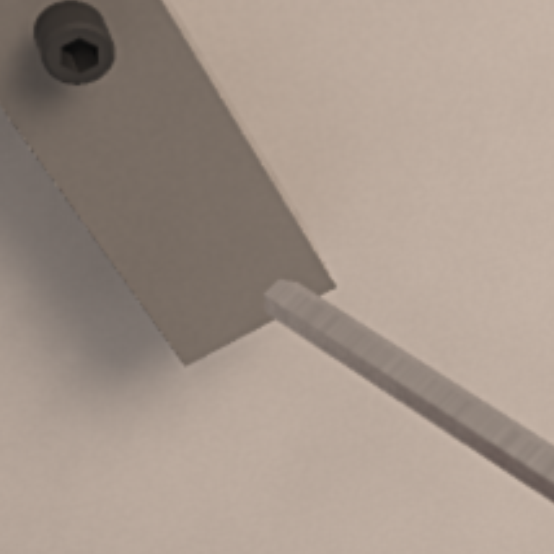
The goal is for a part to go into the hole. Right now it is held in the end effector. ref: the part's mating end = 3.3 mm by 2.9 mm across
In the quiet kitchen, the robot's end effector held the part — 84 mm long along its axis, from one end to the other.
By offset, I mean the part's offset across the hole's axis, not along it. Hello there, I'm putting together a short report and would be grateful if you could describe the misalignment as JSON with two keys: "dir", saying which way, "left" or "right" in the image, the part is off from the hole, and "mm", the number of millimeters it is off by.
{"dir": "right", "mm": 7.2}
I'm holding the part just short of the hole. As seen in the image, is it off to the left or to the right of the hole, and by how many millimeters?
To the right, 7.2 mm
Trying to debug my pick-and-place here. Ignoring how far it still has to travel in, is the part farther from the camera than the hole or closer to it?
Farther
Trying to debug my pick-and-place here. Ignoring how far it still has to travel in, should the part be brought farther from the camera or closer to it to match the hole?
Closer
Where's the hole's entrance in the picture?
[79, 55]
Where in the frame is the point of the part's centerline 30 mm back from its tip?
[530, 458]
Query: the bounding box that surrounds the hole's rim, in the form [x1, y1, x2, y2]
[60, 38, 98, 73]
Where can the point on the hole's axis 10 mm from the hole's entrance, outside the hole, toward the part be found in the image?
[99, 107]
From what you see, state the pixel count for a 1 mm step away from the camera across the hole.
10.3
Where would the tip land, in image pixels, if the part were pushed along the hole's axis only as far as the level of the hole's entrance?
[173, 61]
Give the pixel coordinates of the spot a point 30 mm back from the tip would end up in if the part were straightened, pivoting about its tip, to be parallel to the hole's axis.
[389, 536]
